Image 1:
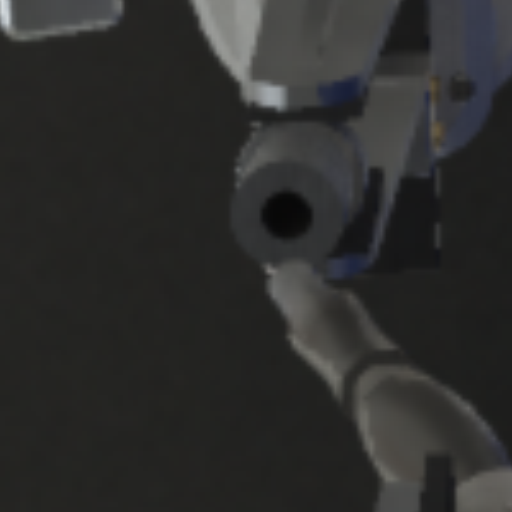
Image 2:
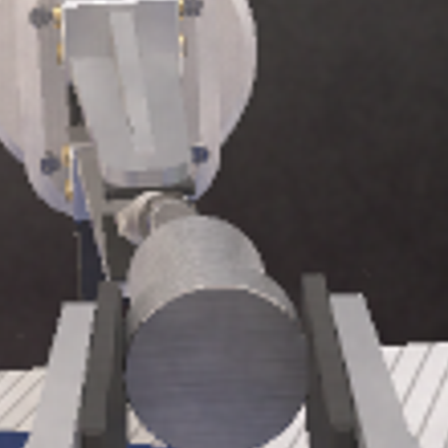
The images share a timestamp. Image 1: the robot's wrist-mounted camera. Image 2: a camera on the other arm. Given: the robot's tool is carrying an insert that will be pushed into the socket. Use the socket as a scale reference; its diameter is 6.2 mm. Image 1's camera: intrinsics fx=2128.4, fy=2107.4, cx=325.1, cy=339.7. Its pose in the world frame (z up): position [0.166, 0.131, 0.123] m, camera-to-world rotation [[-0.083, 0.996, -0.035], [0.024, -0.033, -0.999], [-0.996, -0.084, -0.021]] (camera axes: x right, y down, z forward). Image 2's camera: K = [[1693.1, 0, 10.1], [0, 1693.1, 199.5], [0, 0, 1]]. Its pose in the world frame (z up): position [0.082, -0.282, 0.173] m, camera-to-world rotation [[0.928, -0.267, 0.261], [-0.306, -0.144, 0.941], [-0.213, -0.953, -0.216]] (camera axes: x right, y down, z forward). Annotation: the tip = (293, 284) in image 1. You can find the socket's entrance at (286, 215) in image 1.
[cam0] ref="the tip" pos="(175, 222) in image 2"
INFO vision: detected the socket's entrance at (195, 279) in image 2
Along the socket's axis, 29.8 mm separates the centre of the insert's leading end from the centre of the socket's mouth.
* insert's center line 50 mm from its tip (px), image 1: (420, 436)
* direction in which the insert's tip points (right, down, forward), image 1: [-0.23, -0.29, 0.93]
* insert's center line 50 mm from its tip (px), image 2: (158, 222)
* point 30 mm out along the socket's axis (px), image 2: (175, 192)
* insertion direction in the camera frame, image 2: [-0.02, 0.30, -0.95]
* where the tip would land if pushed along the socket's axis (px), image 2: (196, 313)
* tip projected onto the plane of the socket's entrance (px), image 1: (317, 214)
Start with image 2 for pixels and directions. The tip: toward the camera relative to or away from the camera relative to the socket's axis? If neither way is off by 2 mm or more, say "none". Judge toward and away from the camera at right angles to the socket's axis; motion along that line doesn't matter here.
away
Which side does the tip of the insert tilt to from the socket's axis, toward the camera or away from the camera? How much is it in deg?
toward, 18°
